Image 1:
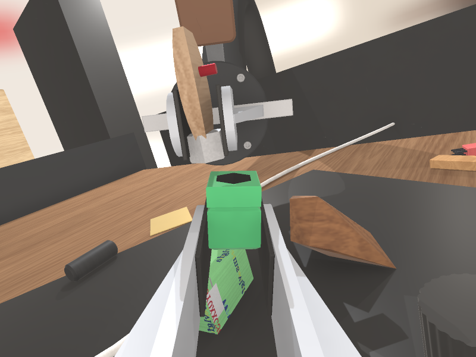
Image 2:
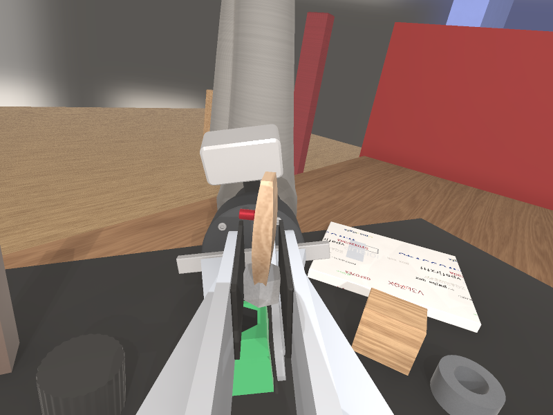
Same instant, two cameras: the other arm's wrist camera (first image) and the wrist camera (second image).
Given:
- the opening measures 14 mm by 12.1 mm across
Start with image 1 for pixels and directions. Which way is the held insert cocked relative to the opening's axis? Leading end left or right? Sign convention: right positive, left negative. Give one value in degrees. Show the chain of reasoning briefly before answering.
Leading end at [209, 158]
30 mm back along its center line: [190, 67]
If it were straight, that would be at [205, 65]
The difference has a component of 15.3 px left
At about 3.19 px/mm, that's 15.3 / 3.19 = 4.8 mm
Its rear end leans asin(4.8 / 30) = 9° that way, so its leading end points right
Answer: 9
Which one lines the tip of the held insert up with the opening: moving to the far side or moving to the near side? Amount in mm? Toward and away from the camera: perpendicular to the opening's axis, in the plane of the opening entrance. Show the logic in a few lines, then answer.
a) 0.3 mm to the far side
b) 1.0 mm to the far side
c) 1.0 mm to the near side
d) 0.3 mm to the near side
Image 1: leading end at [209, 158], opening at [233, 178]
Image 2: leading end at [261, 295], opening at [239, 319]
Let g be the gap along the axis, d the offset away from image 1's camera, and s the offset to the right in image 1
s ≈ -8.2 mm
In image 1 it looks 6.9 mm out along the axis: 0.96 g + 0.29 d + 0.01 s = 6.9
In image 2 it looks 5.9 mm out along the axis: 0.78 g - 0.62 d + 0.08 s = 5.9
Solving: g = 7.6 mm, d = -1.0 mm
Answer: b
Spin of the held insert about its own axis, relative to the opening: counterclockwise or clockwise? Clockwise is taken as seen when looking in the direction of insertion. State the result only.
Clockwise
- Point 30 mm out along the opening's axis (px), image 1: [232, 90]
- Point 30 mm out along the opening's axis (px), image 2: [226, 238]
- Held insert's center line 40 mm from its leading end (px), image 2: [268, 177]
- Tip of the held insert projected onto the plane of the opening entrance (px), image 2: [263, 314]
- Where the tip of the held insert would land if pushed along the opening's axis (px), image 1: [210, 179]
